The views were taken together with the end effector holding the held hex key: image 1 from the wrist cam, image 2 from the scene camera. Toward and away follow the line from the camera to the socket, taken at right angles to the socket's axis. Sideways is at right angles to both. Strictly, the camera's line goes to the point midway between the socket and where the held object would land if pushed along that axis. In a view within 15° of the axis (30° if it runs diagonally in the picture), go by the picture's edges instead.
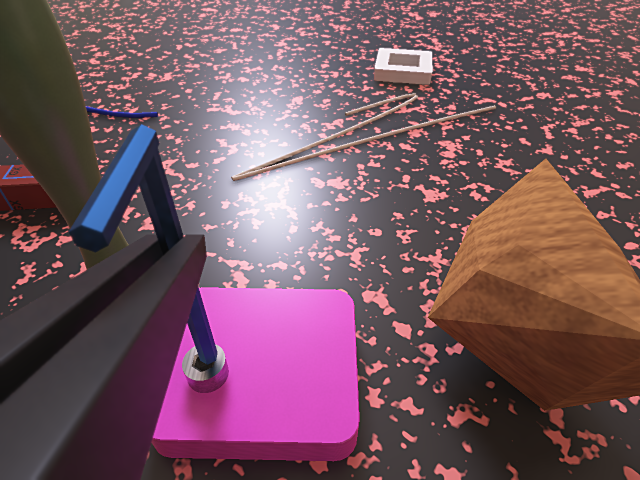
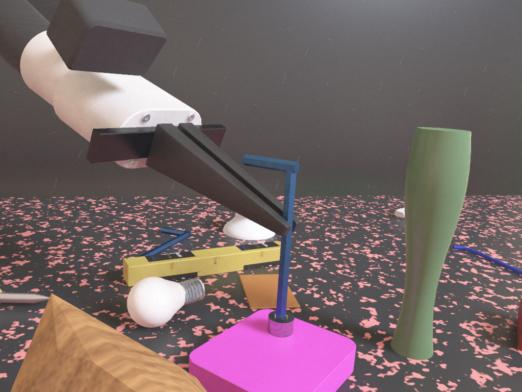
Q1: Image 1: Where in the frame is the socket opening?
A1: (203, 361)
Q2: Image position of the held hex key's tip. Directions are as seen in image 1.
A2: (209, 357)
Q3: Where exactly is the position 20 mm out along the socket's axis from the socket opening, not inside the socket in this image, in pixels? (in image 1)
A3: (190, 322)
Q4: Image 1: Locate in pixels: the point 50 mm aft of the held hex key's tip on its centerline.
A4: (171, 240)
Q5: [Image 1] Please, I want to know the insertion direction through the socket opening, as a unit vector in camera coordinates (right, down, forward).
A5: [0.00, 0.73, 0.69]
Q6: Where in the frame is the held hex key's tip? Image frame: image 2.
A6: (280, 316)
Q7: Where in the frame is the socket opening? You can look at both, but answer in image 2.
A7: (281, 316)
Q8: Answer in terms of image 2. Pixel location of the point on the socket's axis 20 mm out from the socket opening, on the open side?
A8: (284, 279)
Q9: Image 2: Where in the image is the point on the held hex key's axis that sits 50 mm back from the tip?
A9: (287, 219)
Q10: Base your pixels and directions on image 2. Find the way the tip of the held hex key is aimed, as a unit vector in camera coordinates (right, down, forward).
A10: [-0.06, 0.97, 0.22]
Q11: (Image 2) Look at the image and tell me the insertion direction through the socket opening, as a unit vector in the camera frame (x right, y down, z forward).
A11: [-0.06, 0.97, 0.22]
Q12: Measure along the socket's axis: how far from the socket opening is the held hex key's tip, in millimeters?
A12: 1.3 mm
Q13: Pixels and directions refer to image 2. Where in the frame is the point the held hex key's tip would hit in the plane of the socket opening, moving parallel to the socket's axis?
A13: (280, 318)
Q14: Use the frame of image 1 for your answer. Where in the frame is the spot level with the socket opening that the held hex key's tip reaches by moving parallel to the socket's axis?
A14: (209, 359)
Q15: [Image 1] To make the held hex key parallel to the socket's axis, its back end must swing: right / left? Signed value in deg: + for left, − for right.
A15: 0.0
